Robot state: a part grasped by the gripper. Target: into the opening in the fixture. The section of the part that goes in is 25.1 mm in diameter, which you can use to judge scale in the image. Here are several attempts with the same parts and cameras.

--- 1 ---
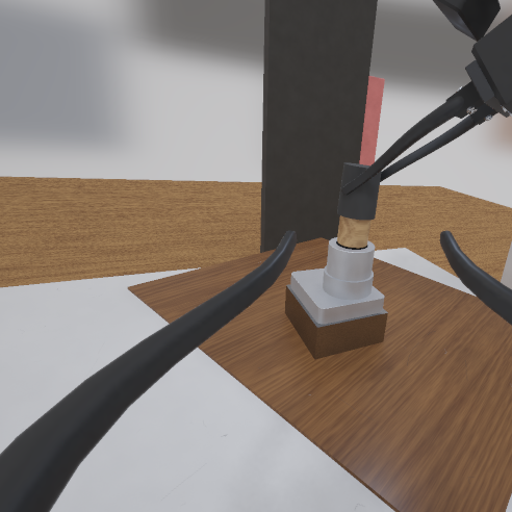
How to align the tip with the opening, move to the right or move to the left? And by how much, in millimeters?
0 mm

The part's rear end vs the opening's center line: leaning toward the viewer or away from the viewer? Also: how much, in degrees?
Away, 2 degrees
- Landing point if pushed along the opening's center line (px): (352, 243)

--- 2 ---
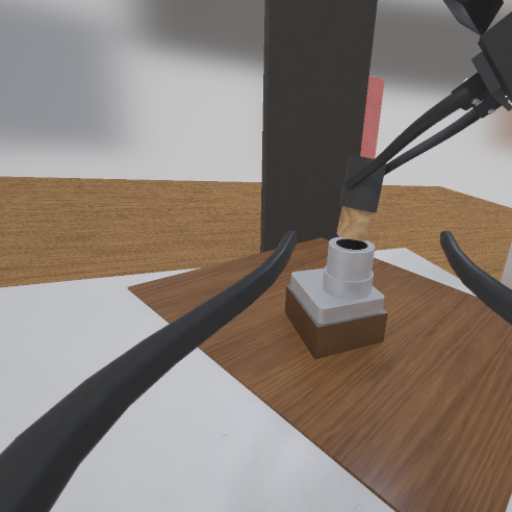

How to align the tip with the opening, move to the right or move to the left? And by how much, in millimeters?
Right, 1 mm

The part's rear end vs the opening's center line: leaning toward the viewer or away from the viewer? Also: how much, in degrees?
Away, 10 degrees
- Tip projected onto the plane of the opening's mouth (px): (350, 244)

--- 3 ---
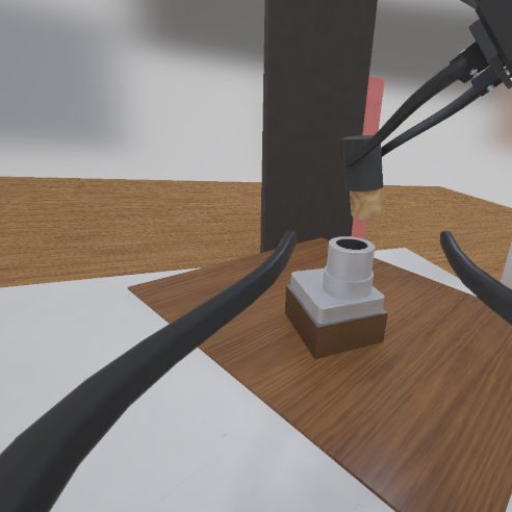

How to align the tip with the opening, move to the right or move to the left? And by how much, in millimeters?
Left, 9 mm

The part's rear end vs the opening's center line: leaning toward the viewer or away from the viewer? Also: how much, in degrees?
Toward, 3 degrees
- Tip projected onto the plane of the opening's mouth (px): (363, 239)

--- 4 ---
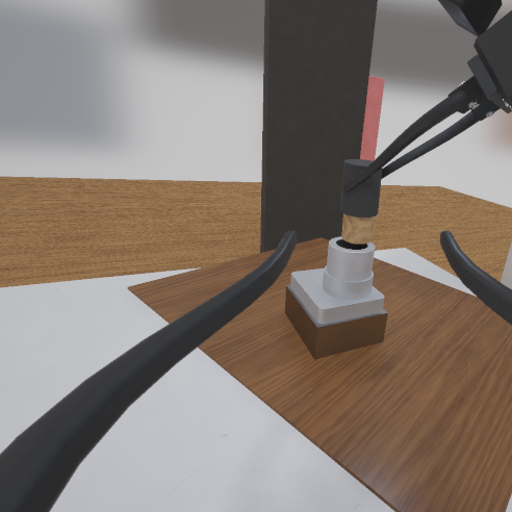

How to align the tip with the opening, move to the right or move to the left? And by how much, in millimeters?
Left, 3 mm

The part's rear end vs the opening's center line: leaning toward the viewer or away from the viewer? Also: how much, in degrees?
Toward, 4 degrees
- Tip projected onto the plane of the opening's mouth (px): (356, 242)

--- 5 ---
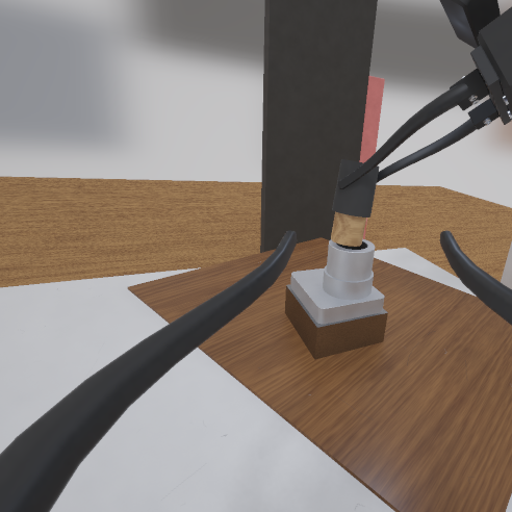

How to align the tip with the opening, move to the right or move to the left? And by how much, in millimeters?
Right, 5 mm

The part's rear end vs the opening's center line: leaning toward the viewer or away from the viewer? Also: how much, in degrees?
Away, 7 degrees
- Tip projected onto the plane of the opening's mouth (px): (345, 246)

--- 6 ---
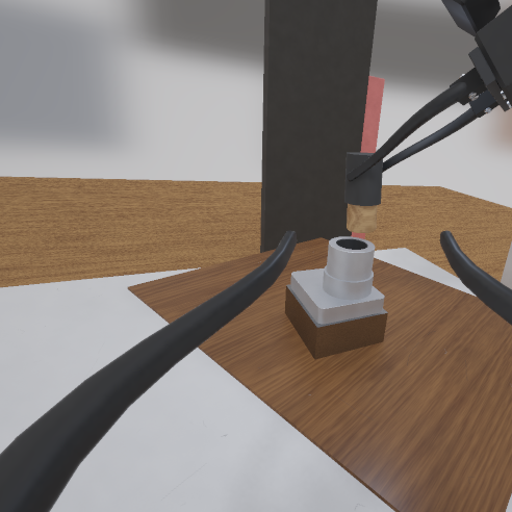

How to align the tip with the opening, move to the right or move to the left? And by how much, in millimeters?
Left, 6 mm

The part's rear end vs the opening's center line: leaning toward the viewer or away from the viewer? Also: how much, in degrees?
0 degrees
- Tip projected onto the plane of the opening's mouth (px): (360, 239)

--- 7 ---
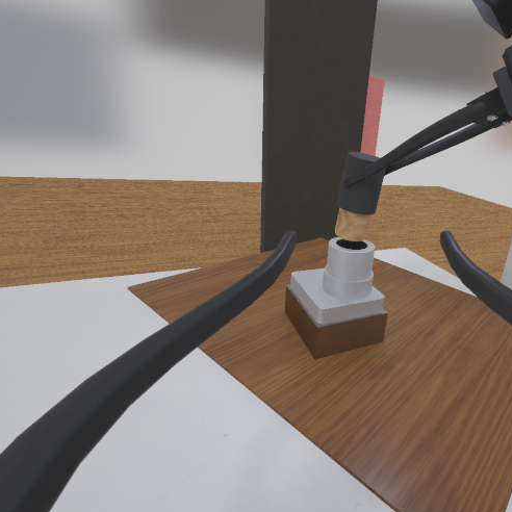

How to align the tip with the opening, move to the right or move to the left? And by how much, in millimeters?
Right, 2 mm

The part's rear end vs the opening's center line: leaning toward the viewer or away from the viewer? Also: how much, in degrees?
Toward, 4 degrees
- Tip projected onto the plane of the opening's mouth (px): (348, 245)
